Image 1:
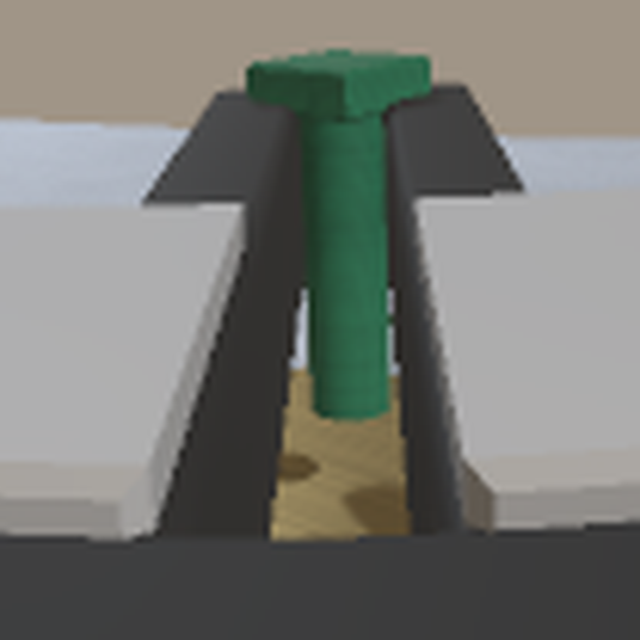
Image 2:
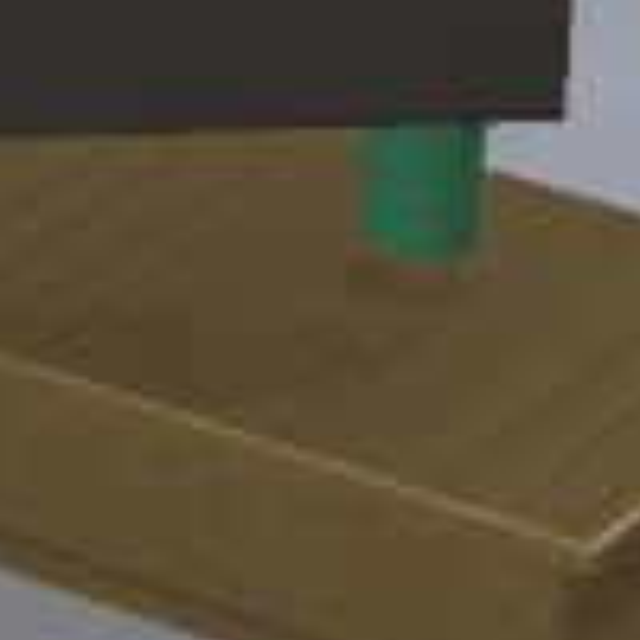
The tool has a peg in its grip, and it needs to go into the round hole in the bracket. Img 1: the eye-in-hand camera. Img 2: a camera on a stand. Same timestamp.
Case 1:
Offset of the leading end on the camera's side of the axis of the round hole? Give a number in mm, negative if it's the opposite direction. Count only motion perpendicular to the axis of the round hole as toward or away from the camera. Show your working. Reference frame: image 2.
Image 2: leading end at (420, 234), round hole at (401, 279)
Image 1: leading end at (351, 406), round hole at (278, 467)
Let g be the gap along the axis, d the offset away from image 2's camera, and s the offset to the right in image 2
s ≈ 1.3 mm
In image 2 it looks 3.6 mm out along the axis: 0.9 g + 0.44 d = 3.6
In image 1 it looks 8.4 mm across the axis (right is positive): -0.97 d + 0.25 s = 8.4
Solving: g = 8.1 mm, d = -8.3 mm
Answer: 8.3
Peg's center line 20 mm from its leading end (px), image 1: (345, 241)
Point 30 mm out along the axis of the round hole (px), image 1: (278, 223)
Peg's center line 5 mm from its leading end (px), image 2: (423, 175)
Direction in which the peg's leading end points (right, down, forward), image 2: [-0.03, 0.87, 0.48]
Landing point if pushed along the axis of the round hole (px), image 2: (414, 327)
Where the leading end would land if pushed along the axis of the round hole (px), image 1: (350, 469)
